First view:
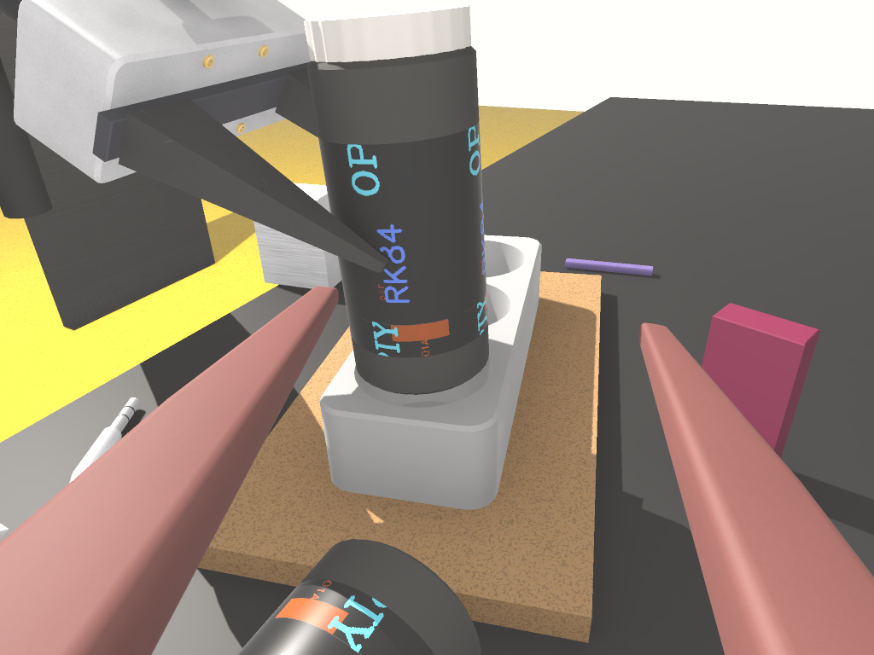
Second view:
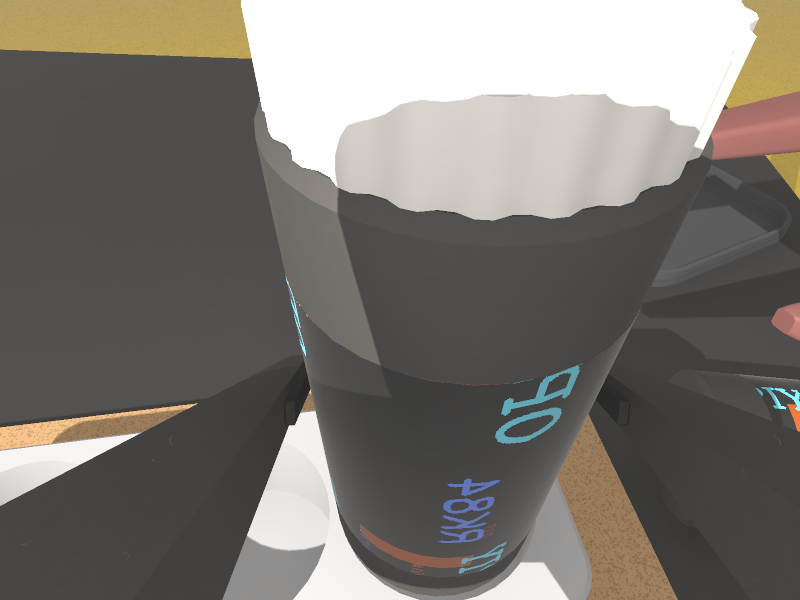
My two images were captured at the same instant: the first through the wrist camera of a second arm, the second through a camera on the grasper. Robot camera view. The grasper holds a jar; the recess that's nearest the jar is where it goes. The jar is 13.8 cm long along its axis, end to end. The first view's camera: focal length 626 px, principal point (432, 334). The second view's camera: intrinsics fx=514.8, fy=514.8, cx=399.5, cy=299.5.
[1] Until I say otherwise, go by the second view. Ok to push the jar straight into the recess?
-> Not yet. Tilt the jar's back end 3 degrees farther from the camera, pivoting on its bottom. Move the jar 1.2 mm right. Then guide it straight in.
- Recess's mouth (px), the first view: (422, 366)
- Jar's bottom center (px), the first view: (422, 359)
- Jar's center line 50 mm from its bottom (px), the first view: (411, 254)
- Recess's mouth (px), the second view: (437, 494)
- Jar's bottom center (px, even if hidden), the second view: (433, 490)
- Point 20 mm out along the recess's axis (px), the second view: (439, 461)
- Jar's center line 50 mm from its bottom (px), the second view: (443, 402)
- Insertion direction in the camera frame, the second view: [0.01, 0.72, 0.69]
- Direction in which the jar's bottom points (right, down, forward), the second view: [0.00, 0.69, 0.72]
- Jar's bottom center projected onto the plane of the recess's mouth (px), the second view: (433, 495)
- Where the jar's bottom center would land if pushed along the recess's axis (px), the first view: (422, 365)

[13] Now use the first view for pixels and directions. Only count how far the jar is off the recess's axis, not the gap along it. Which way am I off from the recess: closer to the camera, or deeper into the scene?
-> Deeper into the scene.

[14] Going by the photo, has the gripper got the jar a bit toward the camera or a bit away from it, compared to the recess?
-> A bit away from the camera, 1.4 mm.

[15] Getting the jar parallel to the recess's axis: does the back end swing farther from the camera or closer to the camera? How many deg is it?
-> Closer, 1 degree
